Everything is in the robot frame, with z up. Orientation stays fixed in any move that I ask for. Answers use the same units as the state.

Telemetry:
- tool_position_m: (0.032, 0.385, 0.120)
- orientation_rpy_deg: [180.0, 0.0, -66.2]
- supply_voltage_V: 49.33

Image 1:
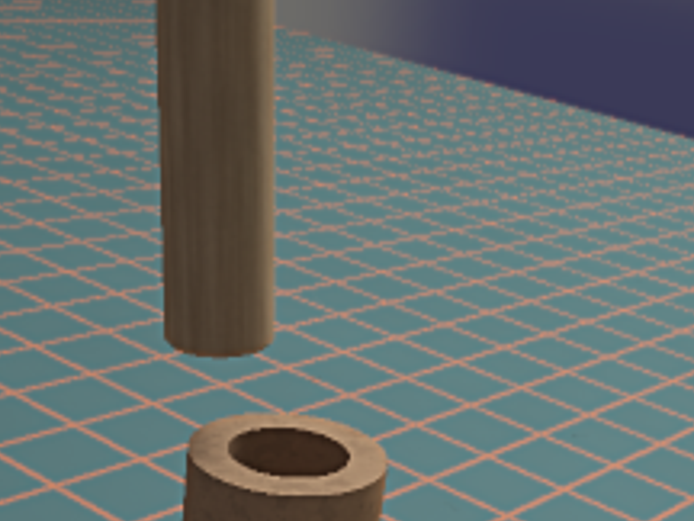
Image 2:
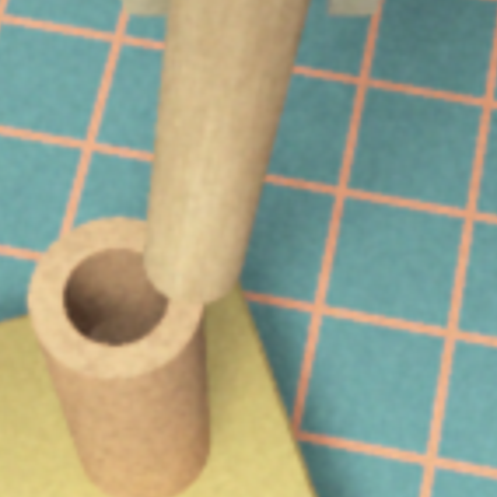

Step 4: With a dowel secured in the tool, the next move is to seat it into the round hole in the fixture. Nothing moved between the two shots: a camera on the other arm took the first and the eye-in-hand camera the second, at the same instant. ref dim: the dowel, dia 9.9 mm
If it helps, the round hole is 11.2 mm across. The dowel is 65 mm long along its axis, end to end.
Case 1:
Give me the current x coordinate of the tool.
0.032 m

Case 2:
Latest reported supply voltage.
49.33 V
